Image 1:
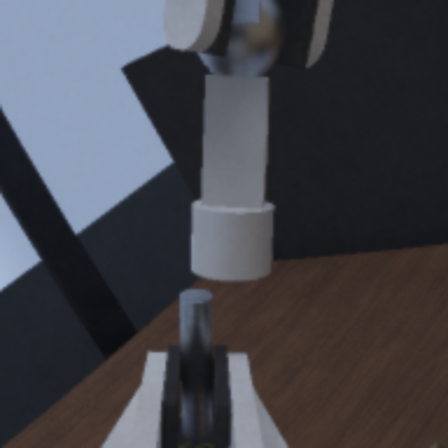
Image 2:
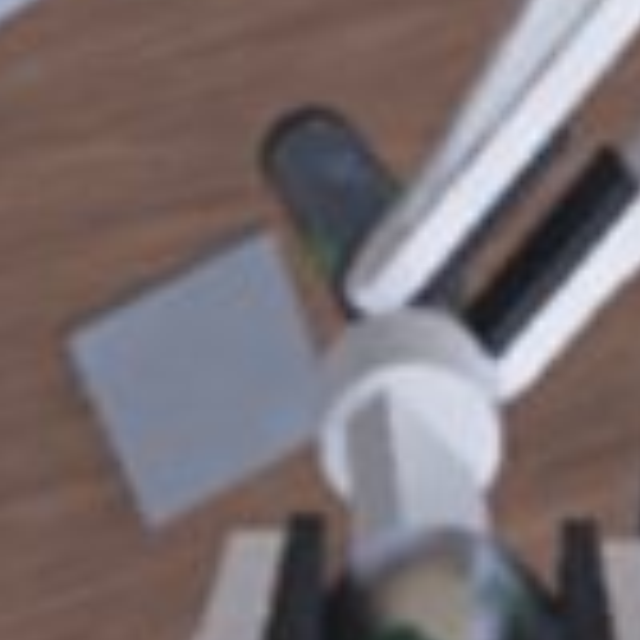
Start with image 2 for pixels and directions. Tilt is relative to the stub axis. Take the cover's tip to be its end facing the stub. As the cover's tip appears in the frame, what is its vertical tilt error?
Tip tilted up

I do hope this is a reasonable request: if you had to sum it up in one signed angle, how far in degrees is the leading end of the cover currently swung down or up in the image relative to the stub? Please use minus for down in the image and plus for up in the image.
+6°

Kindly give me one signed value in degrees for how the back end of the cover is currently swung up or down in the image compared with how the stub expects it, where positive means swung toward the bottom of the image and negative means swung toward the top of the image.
+6°

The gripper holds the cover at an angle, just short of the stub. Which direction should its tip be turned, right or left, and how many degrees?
Left, 8 degrees

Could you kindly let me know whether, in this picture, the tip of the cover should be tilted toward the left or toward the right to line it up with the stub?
The tip should be tilted toward the left.

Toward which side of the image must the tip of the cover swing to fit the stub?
Left

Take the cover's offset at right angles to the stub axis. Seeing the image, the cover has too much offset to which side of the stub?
The left

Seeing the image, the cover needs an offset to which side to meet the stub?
The right

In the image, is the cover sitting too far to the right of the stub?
No

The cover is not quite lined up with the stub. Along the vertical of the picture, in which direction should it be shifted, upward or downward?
Downward

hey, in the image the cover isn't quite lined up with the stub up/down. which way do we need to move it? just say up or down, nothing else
down
